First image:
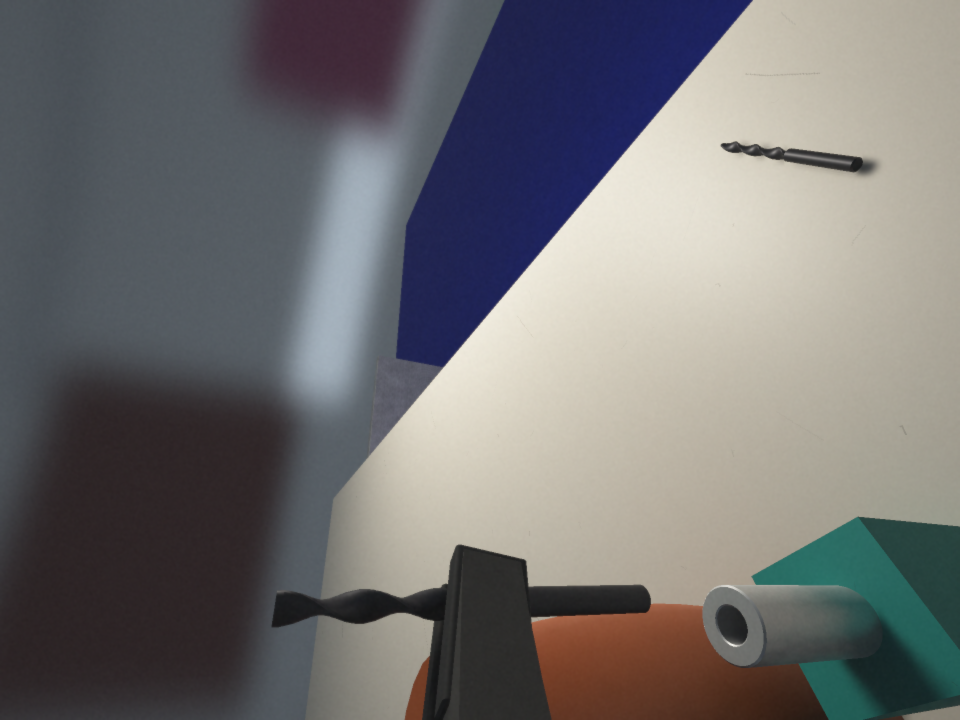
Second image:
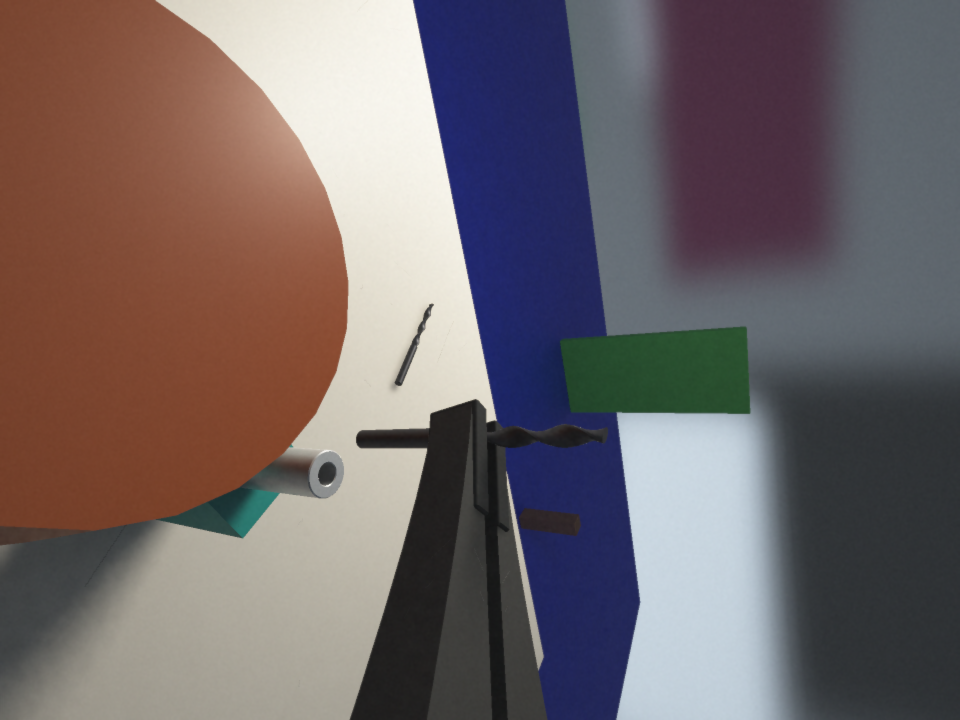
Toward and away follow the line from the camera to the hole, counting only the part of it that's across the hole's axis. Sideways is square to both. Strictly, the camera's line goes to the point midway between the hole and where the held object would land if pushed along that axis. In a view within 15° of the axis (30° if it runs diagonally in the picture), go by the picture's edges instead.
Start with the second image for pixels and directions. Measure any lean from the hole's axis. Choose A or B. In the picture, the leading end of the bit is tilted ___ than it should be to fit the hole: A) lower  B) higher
A
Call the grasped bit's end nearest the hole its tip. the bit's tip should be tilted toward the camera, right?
yes
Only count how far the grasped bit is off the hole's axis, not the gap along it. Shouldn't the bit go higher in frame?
No
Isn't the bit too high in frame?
Yes
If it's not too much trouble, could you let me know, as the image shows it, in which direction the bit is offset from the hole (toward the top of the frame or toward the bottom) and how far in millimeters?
Toward the top of the frame, 11.9 mm
